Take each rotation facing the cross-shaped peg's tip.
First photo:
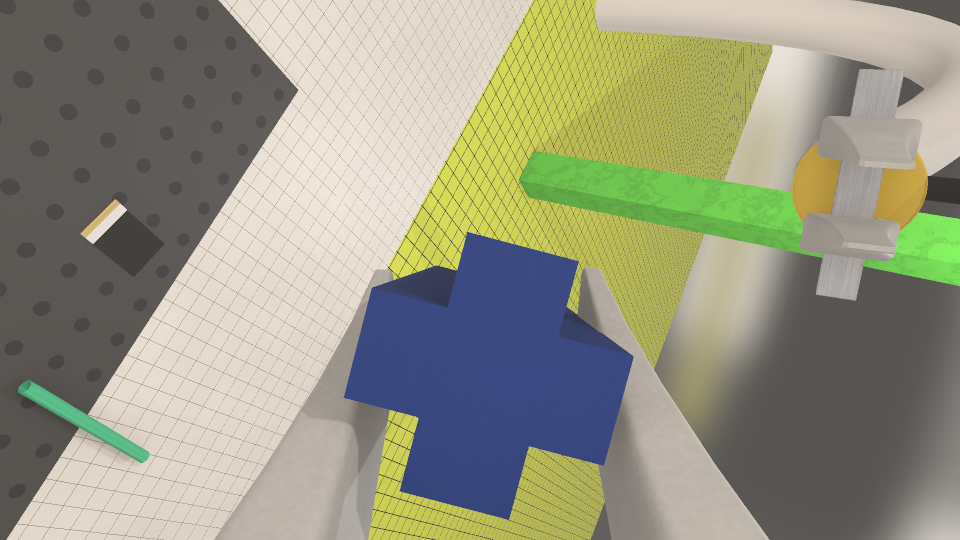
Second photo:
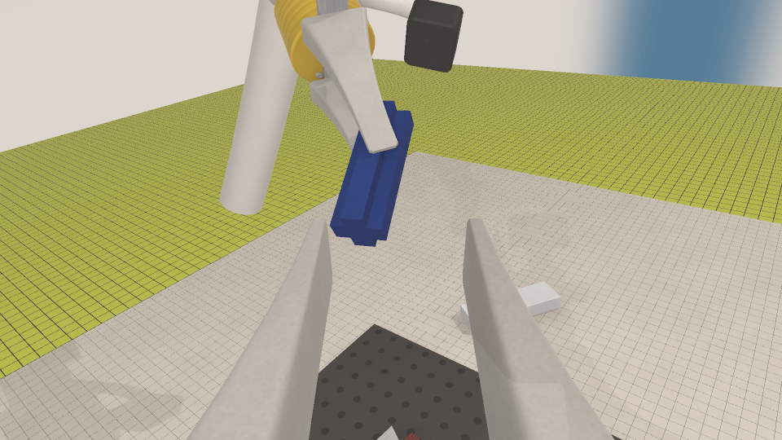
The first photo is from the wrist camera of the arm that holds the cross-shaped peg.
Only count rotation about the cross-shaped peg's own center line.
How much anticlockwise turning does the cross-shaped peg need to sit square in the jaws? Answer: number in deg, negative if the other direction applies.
-15
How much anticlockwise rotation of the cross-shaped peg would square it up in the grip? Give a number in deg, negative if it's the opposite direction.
-15
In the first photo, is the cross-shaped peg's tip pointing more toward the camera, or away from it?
away
